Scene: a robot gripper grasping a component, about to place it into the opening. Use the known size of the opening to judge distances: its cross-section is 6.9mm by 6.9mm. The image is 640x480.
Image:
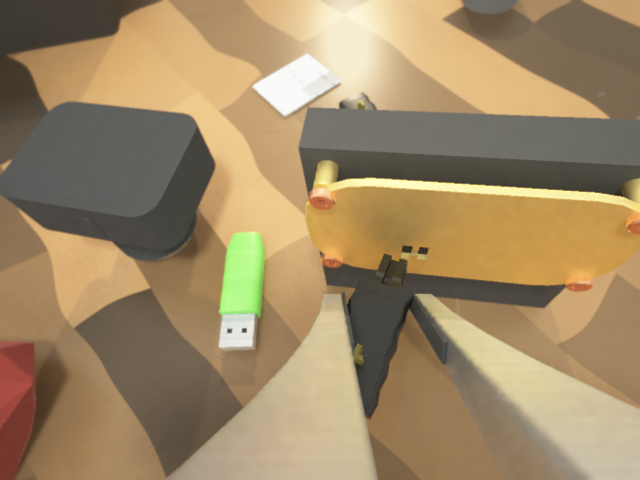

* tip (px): [395, 262]
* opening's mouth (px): [414, 252]
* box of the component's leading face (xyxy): [384, 253, 408, 270]
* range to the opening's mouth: 11.3 cm
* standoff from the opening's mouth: 3.1 mm
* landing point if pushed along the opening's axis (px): [396, 252]
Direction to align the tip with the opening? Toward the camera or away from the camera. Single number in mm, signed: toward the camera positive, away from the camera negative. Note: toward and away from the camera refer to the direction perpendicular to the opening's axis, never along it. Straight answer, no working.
0.3
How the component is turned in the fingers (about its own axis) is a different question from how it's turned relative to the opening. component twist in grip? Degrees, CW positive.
-8°
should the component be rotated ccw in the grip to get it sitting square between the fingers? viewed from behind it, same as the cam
no
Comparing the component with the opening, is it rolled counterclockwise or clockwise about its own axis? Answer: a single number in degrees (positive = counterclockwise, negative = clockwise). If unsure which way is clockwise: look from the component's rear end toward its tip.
2
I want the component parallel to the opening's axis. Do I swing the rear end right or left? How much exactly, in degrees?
right, 14 degrees
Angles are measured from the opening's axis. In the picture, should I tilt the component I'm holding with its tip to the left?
Yes
